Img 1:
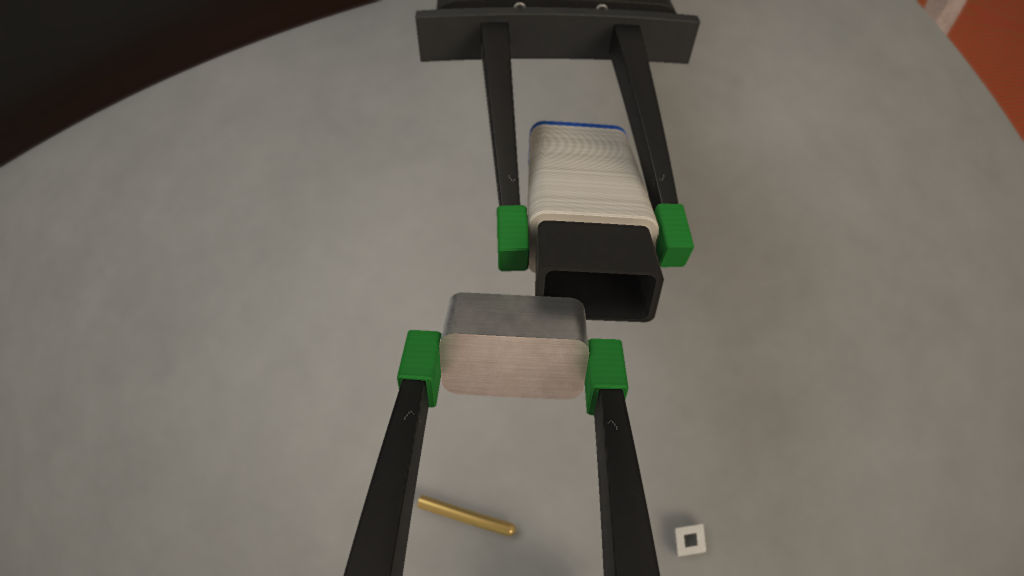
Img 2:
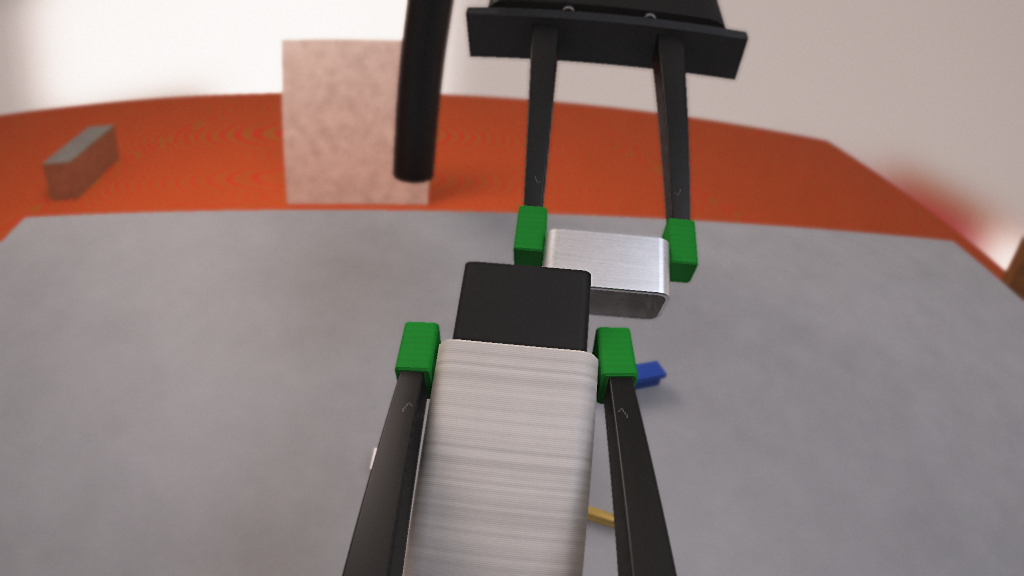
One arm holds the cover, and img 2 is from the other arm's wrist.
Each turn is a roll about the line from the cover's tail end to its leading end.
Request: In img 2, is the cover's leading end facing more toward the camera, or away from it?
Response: toward
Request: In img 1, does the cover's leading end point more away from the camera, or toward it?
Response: away
